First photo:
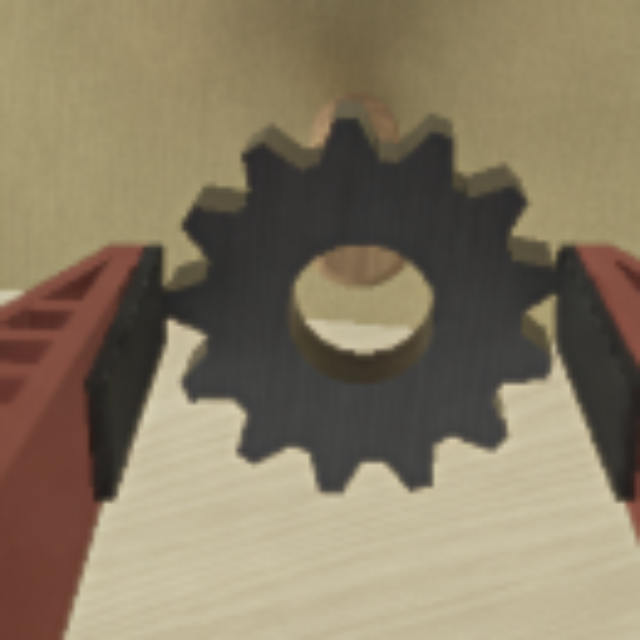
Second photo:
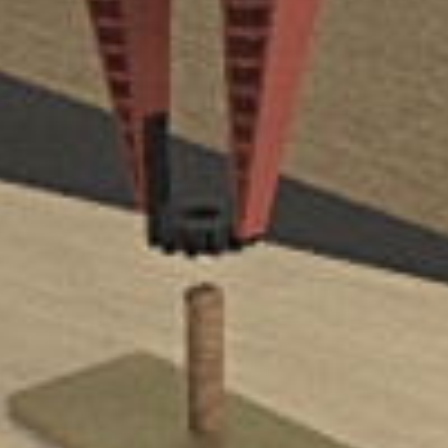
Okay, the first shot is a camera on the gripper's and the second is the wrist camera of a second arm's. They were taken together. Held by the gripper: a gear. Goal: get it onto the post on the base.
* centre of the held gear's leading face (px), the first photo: [363, 286]
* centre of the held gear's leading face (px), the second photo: [201, 239]
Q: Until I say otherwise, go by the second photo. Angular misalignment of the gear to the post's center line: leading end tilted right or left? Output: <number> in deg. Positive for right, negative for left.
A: -1
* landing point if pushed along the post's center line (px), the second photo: [203, 287]
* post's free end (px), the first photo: [359, 237]
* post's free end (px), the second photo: [203, 288]
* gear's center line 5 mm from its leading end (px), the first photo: [362, 304]
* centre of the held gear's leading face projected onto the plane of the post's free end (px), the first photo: [361, 237]
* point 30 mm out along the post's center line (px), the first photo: [363, 346]
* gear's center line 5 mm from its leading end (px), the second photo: [201, 223]
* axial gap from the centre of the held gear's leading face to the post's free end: 15.2 mm
